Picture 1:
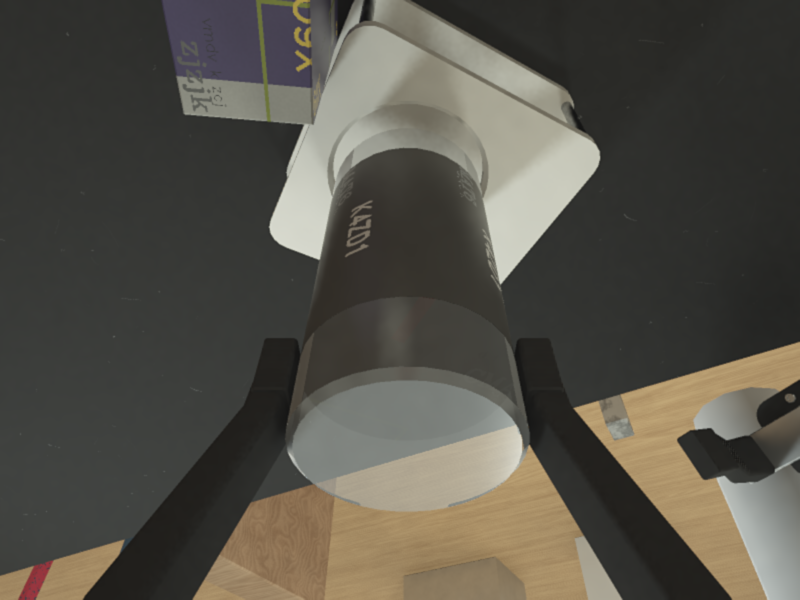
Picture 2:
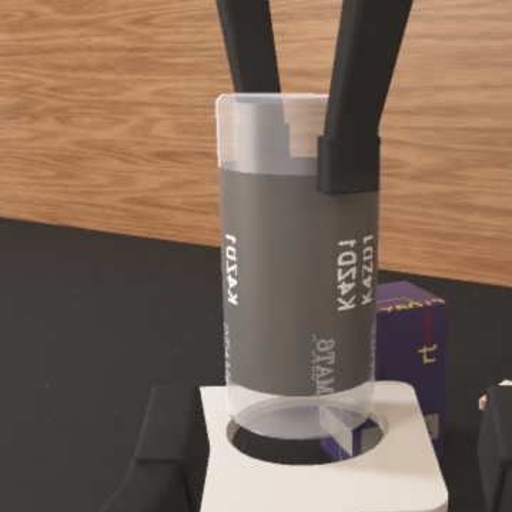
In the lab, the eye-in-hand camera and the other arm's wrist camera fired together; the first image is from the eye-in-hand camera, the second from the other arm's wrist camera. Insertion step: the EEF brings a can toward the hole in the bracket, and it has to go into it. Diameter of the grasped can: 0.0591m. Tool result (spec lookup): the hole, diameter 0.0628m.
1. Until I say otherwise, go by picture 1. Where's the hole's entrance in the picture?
(408, 179)

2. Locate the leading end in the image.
(407, 195)

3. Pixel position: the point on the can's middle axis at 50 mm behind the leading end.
(407, 271)

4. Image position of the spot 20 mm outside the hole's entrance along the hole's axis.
(408, 206)

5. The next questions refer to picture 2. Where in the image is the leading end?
(301, 409)

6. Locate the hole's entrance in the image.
(307, 425)

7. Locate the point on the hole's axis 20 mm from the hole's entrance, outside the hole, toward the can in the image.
(306, 380)

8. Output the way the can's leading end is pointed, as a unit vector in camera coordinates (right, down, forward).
[-0.01, 0.95, 0.32]

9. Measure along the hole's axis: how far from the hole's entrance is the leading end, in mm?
8 mm

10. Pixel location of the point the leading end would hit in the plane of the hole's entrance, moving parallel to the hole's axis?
(301, 427)

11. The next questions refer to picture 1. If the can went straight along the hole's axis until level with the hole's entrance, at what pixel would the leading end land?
(407, 185)

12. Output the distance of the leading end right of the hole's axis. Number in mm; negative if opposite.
0

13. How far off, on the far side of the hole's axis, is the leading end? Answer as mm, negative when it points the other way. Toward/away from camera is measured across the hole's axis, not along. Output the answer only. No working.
3

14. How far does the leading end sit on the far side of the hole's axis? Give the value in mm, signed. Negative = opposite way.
3

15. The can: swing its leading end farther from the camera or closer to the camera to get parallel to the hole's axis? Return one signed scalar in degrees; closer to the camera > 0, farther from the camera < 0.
2

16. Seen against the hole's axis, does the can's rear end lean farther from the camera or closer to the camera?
closer
